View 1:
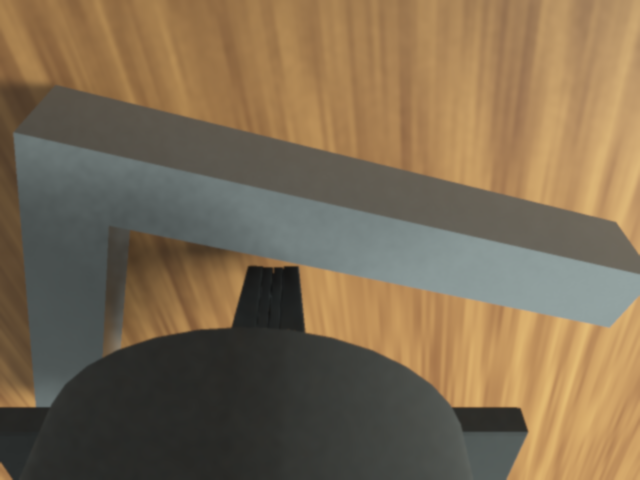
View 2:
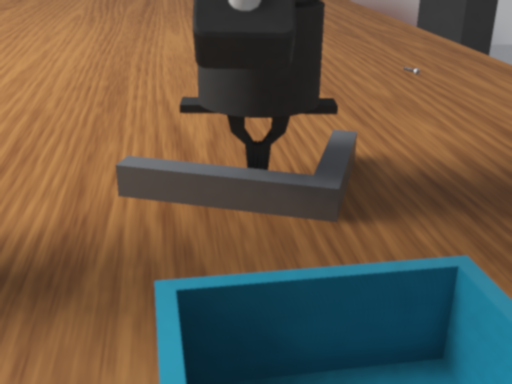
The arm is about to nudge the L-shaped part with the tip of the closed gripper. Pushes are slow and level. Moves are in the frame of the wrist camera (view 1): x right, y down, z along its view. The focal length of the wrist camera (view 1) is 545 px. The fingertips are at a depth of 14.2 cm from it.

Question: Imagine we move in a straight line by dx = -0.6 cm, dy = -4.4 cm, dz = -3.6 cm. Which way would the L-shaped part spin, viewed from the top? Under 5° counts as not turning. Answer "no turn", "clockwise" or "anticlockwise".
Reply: anticlockwise

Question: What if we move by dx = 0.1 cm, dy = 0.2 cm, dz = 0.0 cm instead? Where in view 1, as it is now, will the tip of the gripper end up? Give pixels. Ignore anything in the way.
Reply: (278, 284)

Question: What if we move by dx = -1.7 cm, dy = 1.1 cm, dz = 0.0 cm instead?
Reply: (207, 321)

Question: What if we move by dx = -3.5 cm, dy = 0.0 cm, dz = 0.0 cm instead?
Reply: (141, 278)

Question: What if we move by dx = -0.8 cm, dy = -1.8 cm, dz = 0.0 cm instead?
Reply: (242, 208)

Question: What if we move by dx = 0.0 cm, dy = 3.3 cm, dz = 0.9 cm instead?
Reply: (276, 395)
